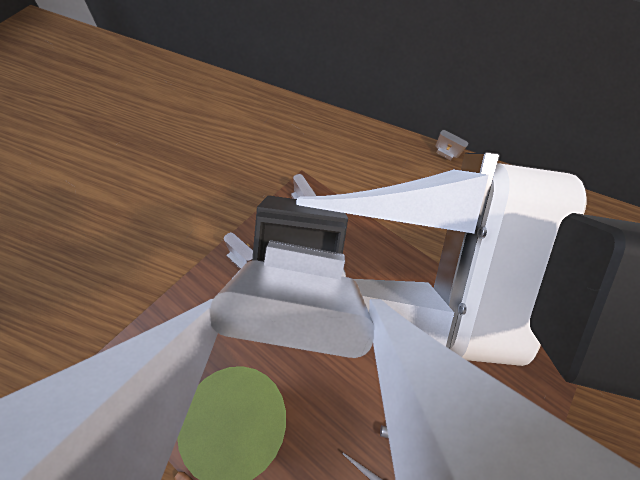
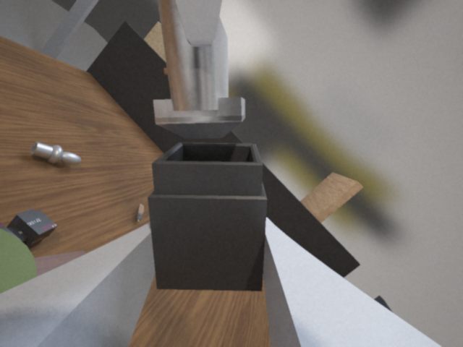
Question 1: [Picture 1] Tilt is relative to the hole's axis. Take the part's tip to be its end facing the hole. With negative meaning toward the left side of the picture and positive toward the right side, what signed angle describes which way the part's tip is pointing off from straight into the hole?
+2°
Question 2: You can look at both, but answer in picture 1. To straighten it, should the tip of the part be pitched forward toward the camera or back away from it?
The tip should be pitched back away from the camera.
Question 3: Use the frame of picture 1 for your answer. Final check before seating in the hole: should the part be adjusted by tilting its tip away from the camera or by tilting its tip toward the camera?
It should be adjusted by tilting its tip 2° away from the camera.
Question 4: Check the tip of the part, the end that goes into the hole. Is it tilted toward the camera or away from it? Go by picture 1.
Toward the camera
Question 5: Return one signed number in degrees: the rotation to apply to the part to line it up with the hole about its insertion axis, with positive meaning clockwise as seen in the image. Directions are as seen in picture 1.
-3
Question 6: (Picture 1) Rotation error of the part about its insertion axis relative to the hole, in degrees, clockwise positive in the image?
+3
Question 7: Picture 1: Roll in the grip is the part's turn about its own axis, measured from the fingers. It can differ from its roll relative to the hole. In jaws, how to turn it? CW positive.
-11°
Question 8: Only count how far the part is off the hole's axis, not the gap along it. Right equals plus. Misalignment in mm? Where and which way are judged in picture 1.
2.2 mm
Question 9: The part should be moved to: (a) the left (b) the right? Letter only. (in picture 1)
a
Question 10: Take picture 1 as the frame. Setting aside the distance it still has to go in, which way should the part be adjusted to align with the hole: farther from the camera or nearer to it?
Nearer
